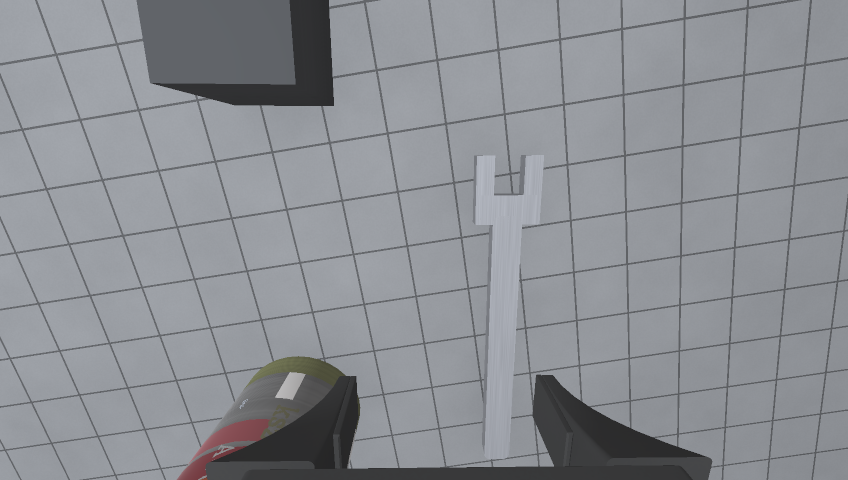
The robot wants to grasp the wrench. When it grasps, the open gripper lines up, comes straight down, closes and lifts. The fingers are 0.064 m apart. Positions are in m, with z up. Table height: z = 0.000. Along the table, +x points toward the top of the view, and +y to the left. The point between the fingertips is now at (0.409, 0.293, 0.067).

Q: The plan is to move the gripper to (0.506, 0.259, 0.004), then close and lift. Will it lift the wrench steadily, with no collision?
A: No

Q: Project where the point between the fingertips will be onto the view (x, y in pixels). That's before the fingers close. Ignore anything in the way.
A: (511, 128)

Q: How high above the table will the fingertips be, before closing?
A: 0.004 m

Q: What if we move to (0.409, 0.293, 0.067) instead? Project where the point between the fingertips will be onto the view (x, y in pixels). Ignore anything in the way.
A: (446, 394)

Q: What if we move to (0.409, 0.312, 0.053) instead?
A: (396, 371)

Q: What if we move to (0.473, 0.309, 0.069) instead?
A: (397, 222)

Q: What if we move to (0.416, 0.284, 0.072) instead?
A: (472, 387)

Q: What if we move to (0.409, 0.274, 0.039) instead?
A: (483, 354)
